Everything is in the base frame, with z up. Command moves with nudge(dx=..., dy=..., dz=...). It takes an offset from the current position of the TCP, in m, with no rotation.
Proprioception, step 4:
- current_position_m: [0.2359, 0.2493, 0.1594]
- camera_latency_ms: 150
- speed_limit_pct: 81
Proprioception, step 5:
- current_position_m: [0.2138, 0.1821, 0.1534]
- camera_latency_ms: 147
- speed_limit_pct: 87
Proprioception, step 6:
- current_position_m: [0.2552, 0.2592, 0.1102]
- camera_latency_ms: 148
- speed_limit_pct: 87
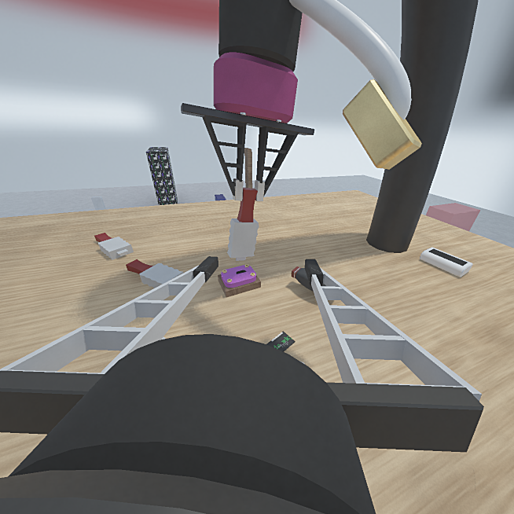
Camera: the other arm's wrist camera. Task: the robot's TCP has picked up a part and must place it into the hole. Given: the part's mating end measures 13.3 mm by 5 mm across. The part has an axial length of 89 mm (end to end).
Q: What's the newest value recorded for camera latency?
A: 148 ms

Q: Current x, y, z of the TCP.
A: [0.2552, 0.2592, 0.1102]

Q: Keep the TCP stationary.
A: nudge(dx=0.0000, dy=0.0000, dz=0.0000)
